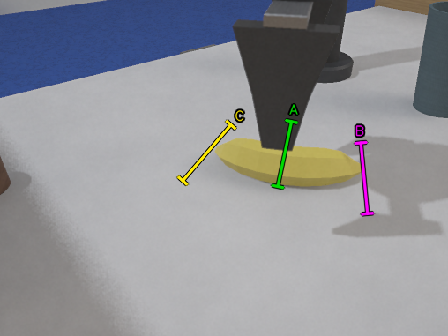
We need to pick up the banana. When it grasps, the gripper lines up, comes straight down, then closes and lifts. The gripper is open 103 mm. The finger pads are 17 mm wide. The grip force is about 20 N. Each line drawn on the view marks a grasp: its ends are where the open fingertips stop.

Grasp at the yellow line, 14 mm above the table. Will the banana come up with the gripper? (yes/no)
no
